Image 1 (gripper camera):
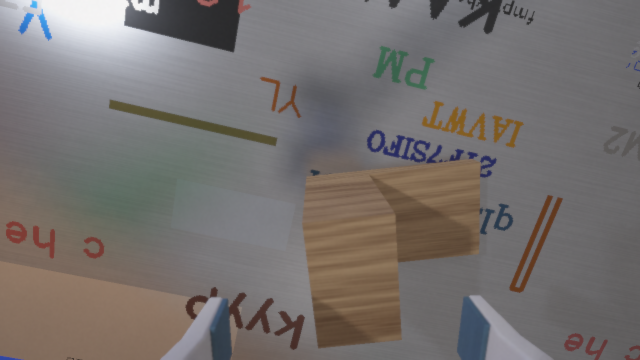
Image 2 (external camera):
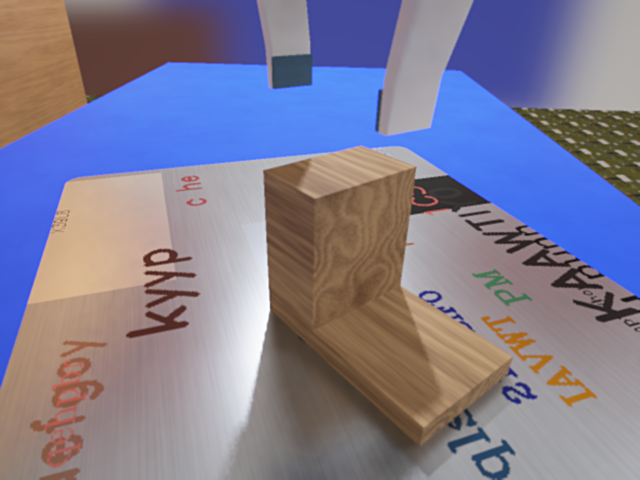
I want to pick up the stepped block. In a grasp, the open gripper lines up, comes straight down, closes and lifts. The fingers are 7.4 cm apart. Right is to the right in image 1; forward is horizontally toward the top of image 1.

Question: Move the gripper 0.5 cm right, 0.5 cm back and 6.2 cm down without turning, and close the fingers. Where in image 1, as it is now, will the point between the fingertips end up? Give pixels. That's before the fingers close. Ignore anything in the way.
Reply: (345, 252)

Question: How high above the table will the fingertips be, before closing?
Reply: 3.8 cm

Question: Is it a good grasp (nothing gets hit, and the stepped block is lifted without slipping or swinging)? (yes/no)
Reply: yes

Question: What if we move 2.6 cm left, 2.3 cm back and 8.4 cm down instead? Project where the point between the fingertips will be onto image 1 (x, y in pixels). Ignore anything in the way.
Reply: (287, 263)

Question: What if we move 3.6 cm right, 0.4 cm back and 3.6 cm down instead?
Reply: (420, 276)

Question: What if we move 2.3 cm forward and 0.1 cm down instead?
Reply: (346, 259)

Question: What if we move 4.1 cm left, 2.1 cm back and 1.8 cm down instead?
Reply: (234, 342)

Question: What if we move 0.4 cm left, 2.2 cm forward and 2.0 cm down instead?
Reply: (331, 237)

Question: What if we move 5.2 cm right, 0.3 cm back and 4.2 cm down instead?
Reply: (452, 267)

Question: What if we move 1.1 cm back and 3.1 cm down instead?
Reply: (338, 297)
